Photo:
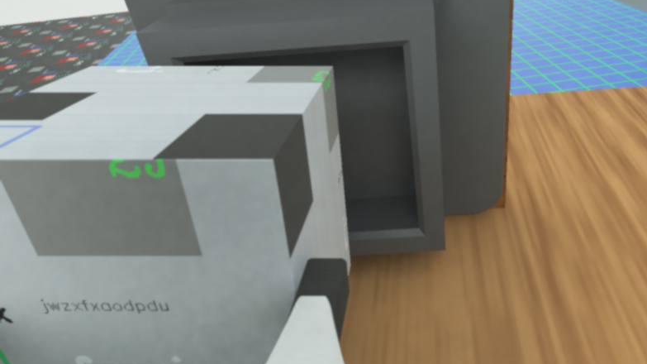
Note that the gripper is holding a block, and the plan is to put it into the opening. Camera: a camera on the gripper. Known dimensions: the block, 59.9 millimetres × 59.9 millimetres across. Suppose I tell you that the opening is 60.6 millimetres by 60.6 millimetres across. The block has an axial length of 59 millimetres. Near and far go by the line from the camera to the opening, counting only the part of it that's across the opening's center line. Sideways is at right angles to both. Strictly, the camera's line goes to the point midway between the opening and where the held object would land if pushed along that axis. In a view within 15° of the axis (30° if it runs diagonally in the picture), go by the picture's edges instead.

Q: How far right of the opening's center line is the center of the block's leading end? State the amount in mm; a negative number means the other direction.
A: -17.2
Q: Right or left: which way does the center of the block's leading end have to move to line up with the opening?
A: Right
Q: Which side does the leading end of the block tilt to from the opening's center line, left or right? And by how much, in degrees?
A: 2.8 deg right
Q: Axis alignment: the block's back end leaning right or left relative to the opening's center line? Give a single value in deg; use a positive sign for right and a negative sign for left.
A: -2.8
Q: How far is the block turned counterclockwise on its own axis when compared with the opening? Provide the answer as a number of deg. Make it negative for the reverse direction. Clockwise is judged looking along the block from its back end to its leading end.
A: -4.0
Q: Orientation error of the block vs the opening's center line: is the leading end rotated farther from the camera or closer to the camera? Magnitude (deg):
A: 4.1 deg farther
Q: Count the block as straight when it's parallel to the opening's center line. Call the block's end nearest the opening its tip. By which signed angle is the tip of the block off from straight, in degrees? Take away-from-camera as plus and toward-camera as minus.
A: +4.1°
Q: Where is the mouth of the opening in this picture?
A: (313, 157)
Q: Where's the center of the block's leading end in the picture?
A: (235, 176)
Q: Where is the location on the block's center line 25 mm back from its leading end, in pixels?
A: (202, 221)
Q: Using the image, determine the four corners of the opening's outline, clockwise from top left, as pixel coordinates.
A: (180, 64), (402, 48), (418, 231), (243, 242)
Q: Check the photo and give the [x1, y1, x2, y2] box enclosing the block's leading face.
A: [91, 66, 350, 264]
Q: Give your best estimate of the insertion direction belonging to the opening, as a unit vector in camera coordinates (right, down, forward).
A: [-0.01, -0.60, 0.80]
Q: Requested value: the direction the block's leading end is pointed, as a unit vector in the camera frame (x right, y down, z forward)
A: [0.00, -0.53, 0.85]
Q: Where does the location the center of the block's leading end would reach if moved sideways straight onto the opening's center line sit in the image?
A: (304, 181)
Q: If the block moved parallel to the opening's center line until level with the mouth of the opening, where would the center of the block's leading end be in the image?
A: (249, 152)
